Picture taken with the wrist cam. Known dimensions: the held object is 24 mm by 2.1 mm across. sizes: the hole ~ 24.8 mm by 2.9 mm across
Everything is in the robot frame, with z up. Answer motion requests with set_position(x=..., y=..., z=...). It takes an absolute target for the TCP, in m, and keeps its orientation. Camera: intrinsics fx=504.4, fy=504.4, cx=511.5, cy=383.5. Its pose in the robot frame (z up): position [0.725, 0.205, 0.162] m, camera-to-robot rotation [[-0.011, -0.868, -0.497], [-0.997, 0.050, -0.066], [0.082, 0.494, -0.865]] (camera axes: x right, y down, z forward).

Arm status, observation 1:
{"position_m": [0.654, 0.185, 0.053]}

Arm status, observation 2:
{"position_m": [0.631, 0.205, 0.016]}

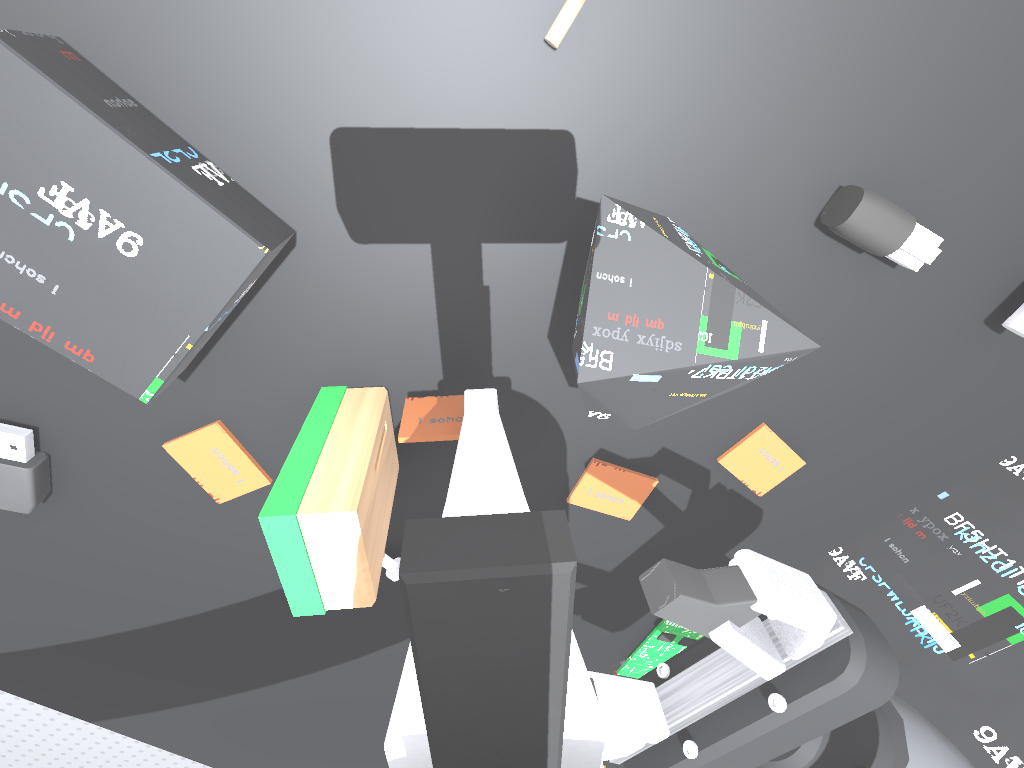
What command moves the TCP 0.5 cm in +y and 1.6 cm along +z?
set_position(x=0.631, y=0.210, z=0.032)
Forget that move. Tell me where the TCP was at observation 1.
[0.654, 0.185, 0.053]
